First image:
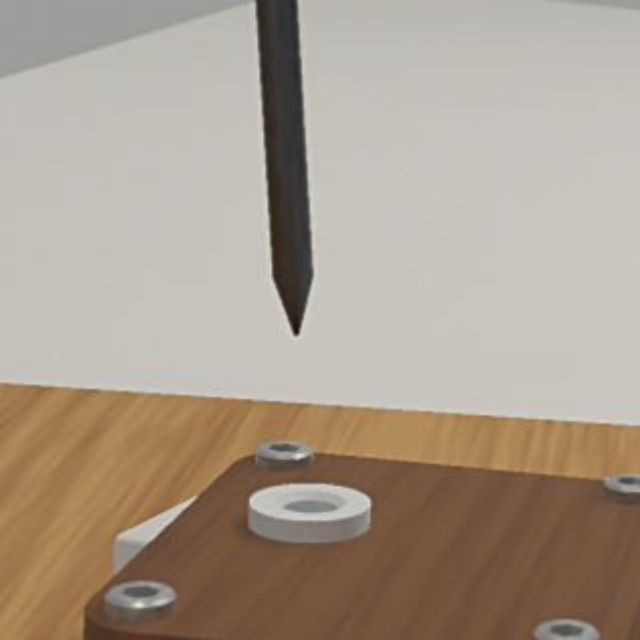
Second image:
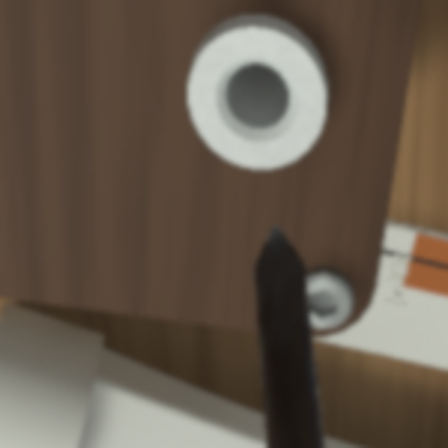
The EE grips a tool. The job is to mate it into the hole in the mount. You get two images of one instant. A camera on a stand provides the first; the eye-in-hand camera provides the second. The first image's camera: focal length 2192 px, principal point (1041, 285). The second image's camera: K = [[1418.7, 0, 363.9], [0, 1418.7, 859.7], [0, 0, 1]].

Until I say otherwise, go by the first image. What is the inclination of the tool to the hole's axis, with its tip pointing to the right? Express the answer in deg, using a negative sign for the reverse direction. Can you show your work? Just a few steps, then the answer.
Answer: Tip at (296, 335)
30 mm back along its center line: (280, 61)
If it were straight, that would be at (309, 62)
The difference has a component of 29.6 px to the left
At about 9.88 px/mm, that's 29.6 / 9.88 = 3.0 mm
Its rear end leans asin(3.0 / 30) = 6° that way, so its tip points to the right
Answer: 6

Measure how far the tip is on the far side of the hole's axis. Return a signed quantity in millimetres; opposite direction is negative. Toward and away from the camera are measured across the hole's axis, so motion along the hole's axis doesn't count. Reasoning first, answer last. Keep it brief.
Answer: The first image: tip at (296, 335), hole at (310, 501)
The second image: tip at (275, 229), hole at (257, 100)
Let g be the gap along the axis, d the offset away from the first image's camera, and s the offset to the right in the first image
s ≈ -2.3 mm
In the first image it looks 18.1 mm out along the axis: 0.95 g + 0.32 d = 18.1
In the second image it looks 9.4 mm out along the axis: 0.43 g + 0.86 d + 0.27 s = 9.4
Solving: g = 18.2 mm, d = 2.6 mm
Answer: 2.6
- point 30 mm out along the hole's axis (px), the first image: (323, 236)
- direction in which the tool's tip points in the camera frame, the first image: [-0.02, 0.98, 0.22]
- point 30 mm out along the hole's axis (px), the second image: (234, 280)
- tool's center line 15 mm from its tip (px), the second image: (285, 329)
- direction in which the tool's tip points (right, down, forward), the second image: [-0.09, -0.80, 0.59]
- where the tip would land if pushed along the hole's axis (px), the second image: (286, 125)
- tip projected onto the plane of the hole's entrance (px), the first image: (288, 494)

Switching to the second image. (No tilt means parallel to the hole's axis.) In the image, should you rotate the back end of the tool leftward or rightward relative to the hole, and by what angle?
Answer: Leftward, 6°

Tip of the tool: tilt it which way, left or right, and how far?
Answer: 6° to the right

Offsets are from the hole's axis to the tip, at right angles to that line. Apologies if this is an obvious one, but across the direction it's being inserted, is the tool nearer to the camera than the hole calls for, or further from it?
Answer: further
